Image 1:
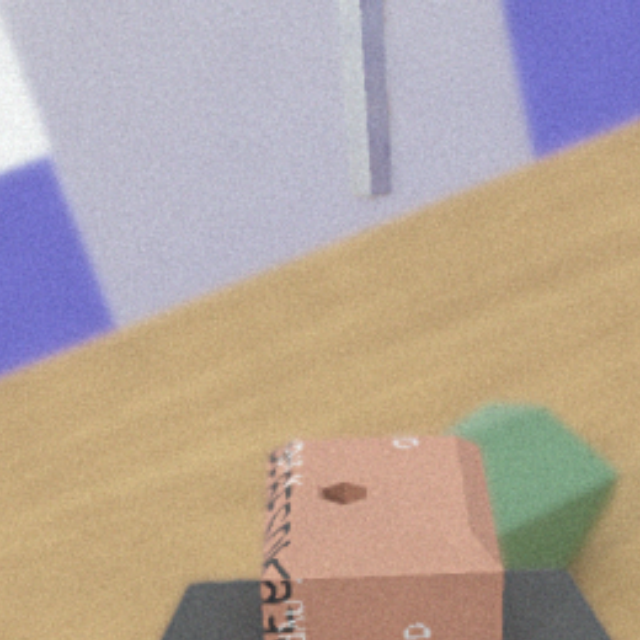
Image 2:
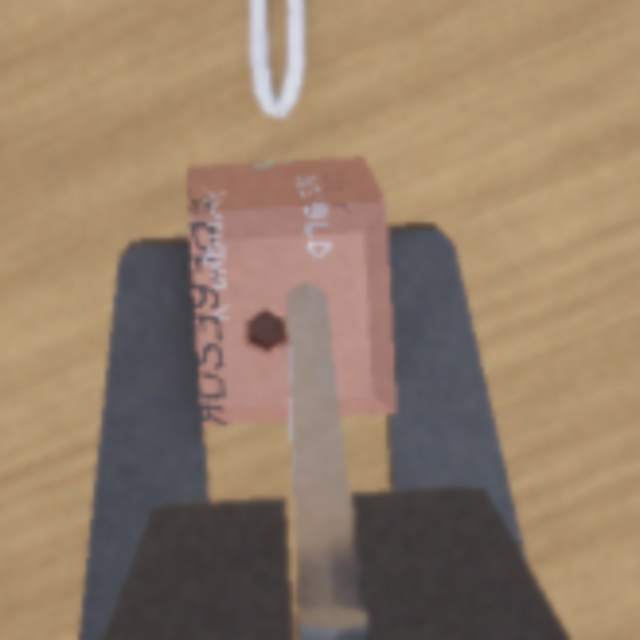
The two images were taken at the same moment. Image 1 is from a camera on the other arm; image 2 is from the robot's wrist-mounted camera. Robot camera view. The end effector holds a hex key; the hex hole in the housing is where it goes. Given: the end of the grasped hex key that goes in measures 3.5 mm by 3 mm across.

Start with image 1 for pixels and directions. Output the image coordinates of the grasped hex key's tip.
(372, 192)
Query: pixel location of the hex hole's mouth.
(344, 489)
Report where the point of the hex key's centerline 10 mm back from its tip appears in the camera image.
(364, 46)
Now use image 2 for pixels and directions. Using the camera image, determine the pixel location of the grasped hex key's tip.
(306, 302)
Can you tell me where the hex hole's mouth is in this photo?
(267, 331)
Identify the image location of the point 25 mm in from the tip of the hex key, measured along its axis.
(312, 377)
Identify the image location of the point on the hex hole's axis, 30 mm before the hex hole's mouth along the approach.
(280, 417)
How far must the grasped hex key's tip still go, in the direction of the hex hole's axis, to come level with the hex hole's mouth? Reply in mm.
20 mm
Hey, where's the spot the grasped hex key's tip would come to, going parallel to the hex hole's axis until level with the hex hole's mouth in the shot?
(295, 254)
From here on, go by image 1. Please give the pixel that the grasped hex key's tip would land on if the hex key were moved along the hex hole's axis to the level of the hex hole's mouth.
(379, 446)
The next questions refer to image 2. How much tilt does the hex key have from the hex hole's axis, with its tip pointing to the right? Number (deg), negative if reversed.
2
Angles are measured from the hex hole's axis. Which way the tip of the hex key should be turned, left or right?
It should be turned to the left.
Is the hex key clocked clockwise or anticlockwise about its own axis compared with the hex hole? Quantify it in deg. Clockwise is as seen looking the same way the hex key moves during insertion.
5° clockwise
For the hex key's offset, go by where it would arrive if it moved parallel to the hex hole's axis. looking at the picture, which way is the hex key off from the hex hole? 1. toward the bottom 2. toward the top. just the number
2
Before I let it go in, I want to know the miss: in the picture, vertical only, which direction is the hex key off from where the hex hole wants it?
Up
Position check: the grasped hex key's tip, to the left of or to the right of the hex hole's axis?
Right
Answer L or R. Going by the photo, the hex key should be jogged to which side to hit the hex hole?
L
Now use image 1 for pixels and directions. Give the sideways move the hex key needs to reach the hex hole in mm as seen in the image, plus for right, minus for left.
-3 mm
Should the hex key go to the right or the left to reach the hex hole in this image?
The left
